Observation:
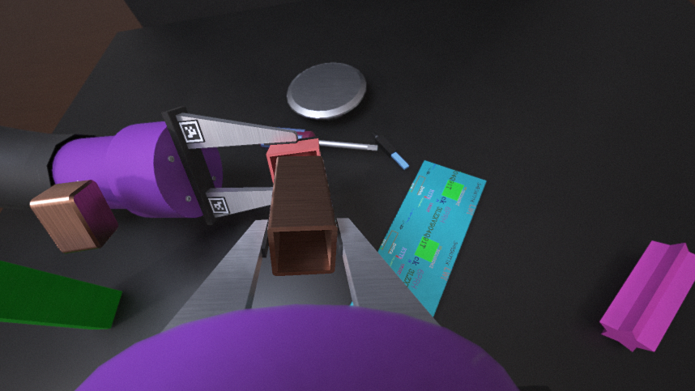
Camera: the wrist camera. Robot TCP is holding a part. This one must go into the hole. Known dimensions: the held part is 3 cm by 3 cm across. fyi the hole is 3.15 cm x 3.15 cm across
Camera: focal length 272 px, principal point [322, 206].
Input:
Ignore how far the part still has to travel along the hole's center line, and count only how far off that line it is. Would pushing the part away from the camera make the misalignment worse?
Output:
No

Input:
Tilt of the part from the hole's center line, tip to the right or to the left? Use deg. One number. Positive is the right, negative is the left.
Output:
-4

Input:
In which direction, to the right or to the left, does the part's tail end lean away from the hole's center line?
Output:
Right

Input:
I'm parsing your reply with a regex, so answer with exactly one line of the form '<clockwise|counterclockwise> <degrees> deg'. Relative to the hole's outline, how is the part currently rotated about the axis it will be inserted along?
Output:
clockwise 8 deg

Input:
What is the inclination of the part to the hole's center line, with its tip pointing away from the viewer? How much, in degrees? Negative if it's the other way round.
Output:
-4

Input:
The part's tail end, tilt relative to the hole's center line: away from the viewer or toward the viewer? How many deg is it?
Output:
Away, 4 deg

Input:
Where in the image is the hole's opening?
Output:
[296, 175]

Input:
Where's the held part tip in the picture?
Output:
[300, 176]

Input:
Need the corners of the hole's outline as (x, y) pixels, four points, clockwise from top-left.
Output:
[269, 156], [316, 150], [322, 192], [279, 197]

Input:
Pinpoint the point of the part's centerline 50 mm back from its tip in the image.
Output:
[302, 222]

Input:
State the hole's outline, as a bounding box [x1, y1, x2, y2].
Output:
[269, 150, 322, 197]

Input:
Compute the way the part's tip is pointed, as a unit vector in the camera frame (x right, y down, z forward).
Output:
[-0.08, -0.56, 0.82]

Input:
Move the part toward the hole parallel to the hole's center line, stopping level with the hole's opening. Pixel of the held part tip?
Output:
[300, 173]

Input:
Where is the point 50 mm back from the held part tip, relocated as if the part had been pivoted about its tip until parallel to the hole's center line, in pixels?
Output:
[295, 216]

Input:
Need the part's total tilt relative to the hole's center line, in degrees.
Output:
6 deg
